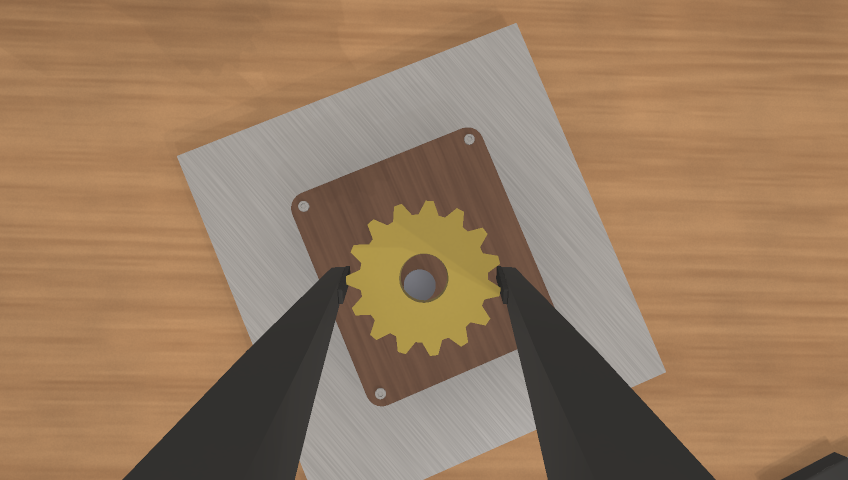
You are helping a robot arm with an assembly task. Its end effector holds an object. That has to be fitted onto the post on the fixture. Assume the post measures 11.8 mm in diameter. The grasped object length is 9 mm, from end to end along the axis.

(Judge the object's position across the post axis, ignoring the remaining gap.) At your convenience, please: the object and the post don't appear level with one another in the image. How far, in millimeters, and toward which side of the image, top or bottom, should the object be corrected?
Toward the bottom, 3.6 mm
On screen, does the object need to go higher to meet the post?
No
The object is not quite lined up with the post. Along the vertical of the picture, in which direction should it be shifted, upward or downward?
Downward
